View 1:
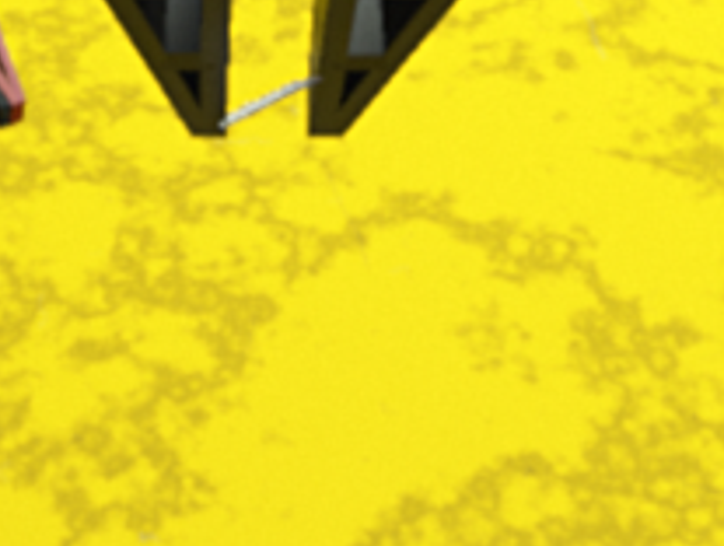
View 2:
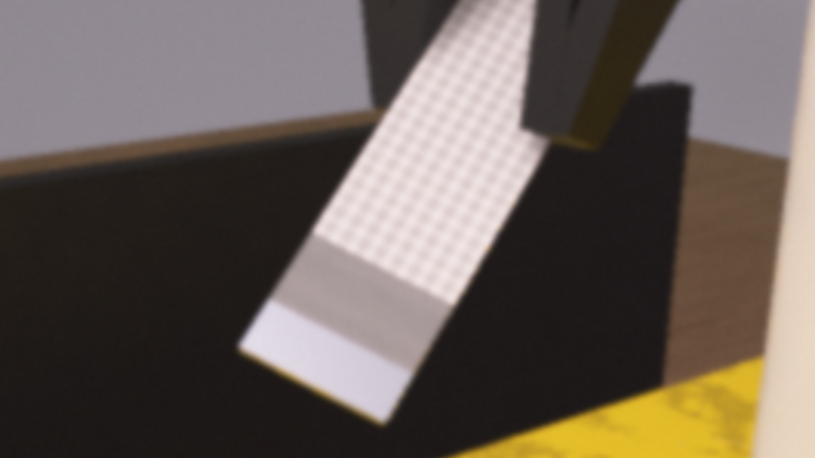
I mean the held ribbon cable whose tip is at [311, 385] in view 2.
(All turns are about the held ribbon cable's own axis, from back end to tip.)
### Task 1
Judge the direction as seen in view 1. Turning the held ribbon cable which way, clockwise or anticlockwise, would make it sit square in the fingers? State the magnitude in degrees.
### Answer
clockwise, 27°

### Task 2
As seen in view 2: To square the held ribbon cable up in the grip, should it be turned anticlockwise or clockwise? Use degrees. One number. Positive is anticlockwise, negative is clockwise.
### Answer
27

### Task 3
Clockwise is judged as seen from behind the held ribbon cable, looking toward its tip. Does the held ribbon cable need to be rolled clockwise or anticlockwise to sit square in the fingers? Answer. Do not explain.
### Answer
clockwise
